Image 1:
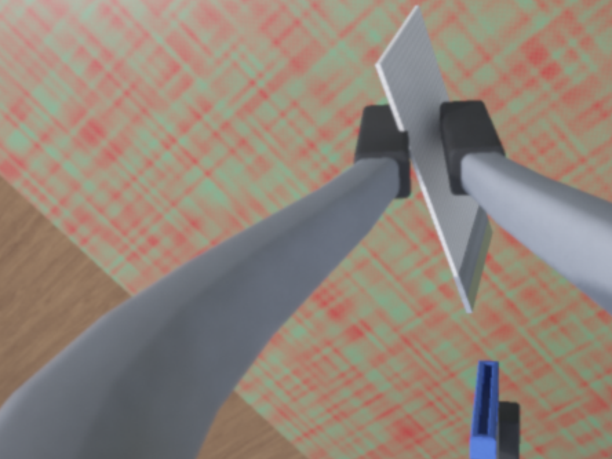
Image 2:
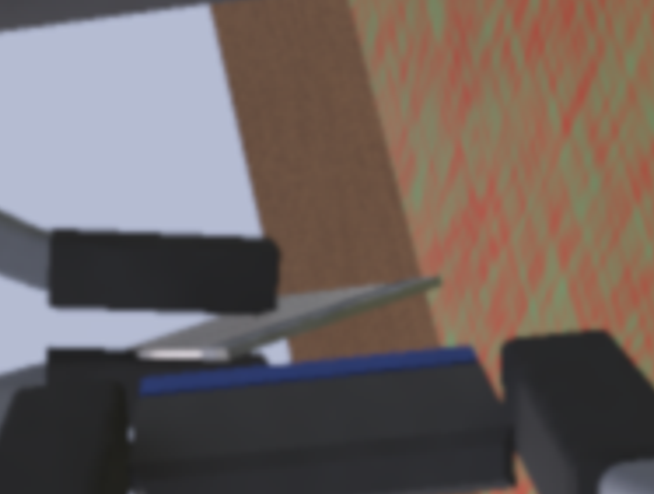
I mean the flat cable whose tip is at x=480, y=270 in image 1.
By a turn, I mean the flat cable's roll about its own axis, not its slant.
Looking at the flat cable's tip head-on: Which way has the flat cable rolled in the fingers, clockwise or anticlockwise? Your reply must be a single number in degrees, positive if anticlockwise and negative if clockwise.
17

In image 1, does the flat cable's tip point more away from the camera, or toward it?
Away

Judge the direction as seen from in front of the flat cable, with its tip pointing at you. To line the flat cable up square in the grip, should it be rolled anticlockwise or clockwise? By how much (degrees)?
17 degrees clockwise

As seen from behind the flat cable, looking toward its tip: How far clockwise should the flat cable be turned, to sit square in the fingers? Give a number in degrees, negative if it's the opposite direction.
-17
